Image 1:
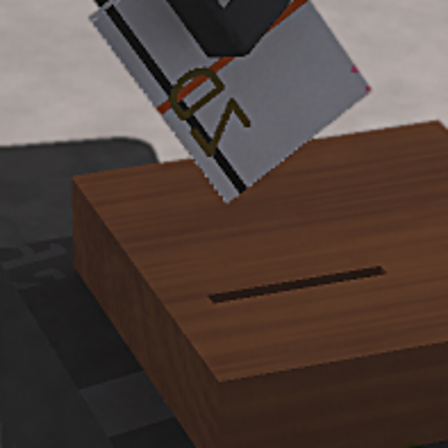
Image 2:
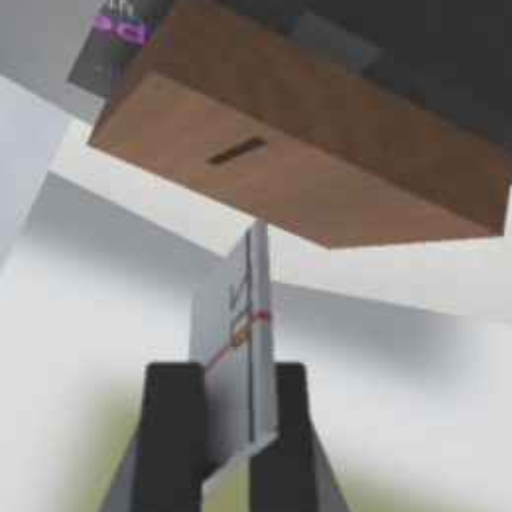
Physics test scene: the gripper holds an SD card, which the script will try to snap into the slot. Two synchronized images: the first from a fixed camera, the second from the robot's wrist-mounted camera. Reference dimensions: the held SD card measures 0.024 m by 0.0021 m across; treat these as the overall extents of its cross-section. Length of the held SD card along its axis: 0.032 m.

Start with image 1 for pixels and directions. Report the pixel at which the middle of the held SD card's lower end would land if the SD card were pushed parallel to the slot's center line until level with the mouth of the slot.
(297, 263)

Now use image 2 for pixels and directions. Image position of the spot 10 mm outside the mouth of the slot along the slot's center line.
(215, 206)

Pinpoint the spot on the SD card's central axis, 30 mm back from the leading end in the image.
(225, 455)

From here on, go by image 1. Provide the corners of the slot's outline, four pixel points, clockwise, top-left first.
(207, 295), (380, 265), (387, 273), (213, 303)

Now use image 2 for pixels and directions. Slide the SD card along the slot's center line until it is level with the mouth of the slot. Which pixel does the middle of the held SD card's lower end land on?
(258, 167)

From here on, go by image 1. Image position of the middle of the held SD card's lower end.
(297, 145)

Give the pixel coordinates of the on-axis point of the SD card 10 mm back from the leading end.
(257, 89)

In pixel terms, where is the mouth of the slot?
(298, 284)

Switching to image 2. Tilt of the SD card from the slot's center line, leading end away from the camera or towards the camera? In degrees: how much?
away, 29 degrees

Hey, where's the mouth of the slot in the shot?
(234, 152)

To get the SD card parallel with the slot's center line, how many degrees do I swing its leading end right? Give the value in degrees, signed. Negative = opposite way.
14

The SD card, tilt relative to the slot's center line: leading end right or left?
left

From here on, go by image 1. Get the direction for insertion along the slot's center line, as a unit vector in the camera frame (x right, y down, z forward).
[0.02, 0.90, 0.44]

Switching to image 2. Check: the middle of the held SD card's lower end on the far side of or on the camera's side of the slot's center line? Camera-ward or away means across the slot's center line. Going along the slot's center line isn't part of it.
far side

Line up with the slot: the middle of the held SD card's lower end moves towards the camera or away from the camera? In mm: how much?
towards, 4 mm

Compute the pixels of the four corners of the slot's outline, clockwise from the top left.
(204, 161), (256, 136), (269, 142), (216, 166)

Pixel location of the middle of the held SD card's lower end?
(227, 261)

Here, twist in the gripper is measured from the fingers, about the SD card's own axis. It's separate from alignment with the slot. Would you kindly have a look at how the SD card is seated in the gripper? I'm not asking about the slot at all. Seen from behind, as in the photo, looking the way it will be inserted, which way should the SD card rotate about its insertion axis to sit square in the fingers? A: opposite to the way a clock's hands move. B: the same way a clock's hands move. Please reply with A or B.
A

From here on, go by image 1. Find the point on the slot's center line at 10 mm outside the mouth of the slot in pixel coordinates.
(298, 215)

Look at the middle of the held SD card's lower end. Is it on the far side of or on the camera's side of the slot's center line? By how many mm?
far side, 6 mm

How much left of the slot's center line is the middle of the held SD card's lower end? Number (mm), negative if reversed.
0
